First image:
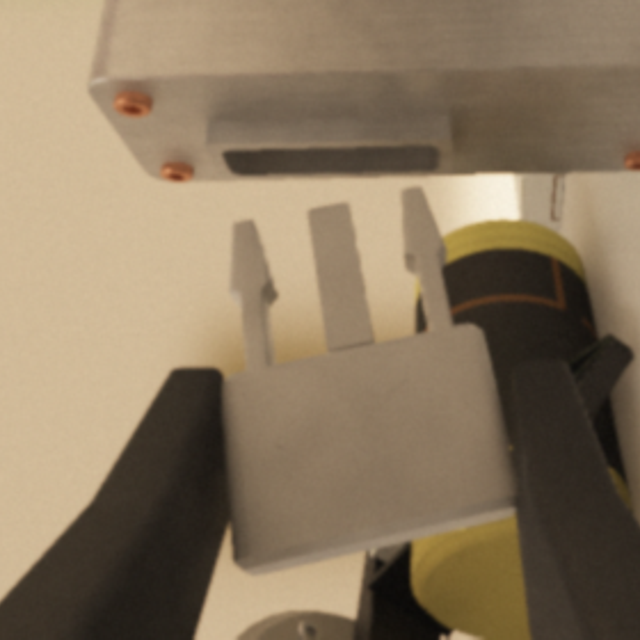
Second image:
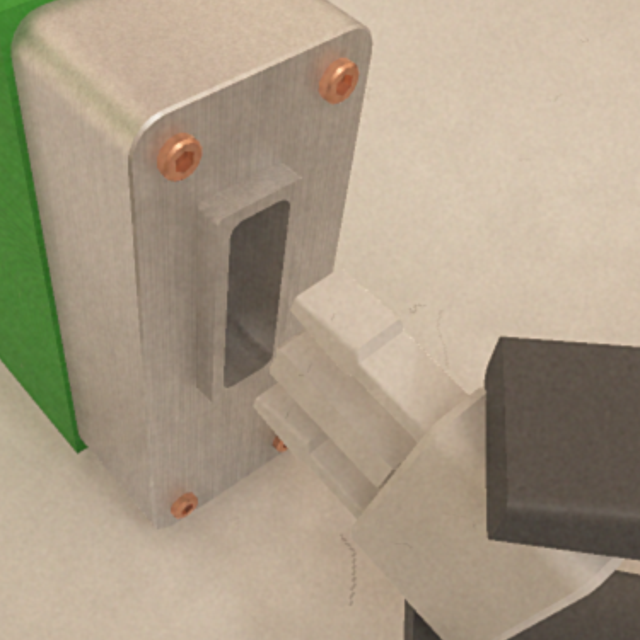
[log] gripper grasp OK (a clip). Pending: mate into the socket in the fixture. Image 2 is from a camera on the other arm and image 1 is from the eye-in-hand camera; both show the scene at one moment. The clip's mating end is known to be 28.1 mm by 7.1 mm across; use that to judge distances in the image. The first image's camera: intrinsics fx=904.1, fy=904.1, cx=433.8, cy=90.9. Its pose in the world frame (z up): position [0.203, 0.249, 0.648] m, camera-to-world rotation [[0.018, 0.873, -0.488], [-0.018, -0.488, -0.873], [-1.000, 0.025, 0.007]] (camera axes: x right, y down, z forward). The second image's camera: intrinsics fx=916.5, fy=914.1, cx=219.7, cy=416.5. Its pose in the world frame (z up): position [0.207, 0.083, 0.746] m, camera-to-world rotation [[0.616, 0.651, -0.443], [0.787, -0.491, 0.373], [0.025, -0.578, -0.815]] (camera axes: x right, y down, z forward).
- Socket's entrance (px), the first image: x=332, y=161
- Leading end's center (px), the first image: x=330, y=215
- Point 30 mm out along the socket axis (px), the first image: x=323, y=384
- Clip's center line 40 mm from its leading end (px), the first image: x=382, y=537
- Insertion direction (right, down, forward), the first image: [-0.02, -0.87, 0.49]
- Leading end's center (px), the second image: x=293, y=343
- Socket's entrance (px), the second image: x=253, y=302
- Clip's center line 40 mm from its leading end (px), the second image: x=542, y=604
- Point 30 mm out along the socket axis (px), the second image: x=430, y=468
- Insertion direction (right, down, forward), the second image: [-0.62, -0.65, 0.44]
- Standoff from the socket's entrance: 7.8 mm
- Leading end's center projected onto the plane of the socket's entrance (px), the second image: x=251, y=304
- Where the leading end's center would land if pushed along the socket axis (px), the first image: x=332, y=162
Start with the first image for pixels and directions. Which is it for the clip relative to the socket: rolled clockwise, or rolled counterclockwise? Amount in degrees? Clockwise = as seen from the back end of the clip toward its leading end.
0°
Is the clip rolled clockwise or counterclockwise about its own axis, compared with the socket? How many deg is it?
0°
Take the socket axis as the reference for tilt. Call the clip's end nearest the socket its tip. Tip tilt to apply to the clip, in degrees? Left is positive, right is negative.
-10°
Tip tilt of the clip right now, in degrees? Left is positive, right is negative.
+10°
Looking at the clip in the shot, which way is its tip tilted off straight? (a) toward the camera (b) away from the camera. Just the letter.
b
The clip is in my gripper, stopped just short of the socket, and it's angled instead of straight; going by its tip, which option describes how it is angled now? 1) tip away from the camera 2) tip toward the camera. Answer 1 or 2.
1
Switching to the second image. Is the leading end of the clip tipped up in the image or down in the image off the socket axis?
Up
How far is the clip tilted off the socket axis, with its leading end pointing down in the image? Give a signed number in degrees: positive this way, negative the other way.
-3
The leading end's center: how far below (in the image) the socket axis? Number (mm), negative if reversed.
+0.3
